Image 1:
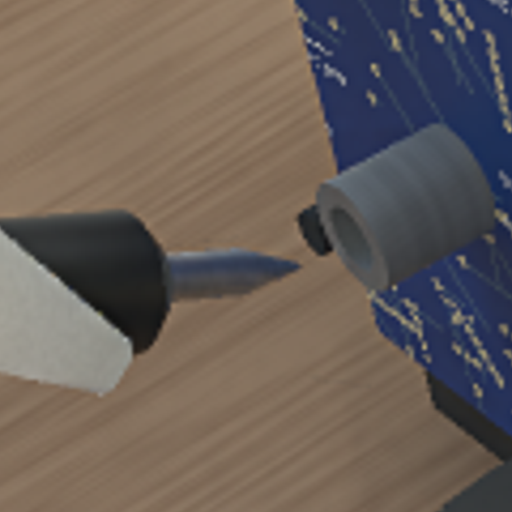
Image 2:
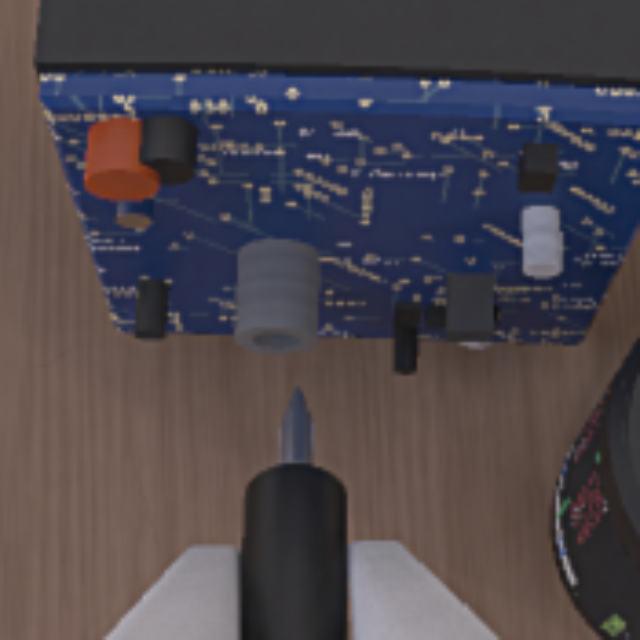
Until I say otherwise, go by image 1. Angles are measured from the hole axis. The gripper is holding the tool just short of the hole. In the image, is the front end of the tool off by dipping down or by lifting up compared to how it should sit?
down
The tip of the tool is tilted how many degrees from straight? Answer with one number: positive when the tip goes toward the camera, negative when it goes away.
-17°
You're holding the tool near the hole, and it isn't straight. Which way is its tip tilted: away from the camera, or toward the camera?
away
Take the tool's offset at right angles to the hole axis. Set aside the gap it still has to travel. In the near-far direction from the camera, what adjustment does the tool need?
Move it farther from the camera.
